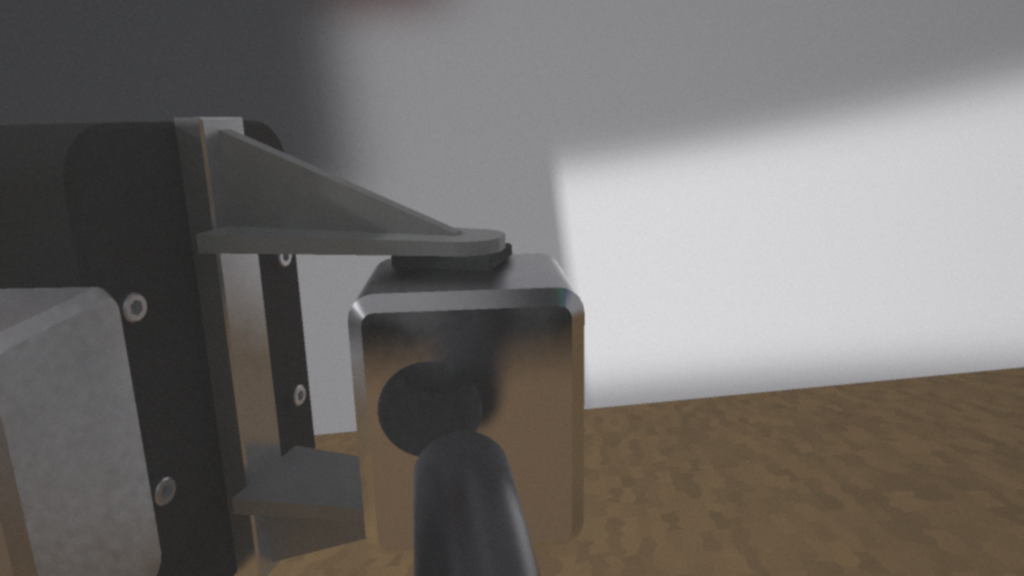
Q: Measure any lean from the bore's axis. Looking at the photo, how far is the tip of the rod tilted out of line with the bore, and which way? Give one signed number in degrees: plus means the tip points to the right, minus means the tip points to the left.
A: -5°
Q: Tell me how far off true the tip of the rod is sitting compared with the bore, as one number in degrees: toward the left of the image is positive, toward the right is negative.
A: 5°
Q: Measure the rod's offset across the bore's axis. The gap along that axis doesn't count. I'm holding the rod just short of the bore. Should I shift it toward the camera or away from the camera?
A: I should shift it toward the camera.
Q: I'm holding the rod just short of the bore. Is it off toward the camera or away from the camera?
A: It's off away from the camera.
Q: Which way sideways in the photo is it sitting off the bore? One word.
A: right
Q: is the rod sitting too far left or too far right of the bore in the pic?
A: too far right
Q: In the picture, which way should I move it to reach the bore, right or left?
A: left
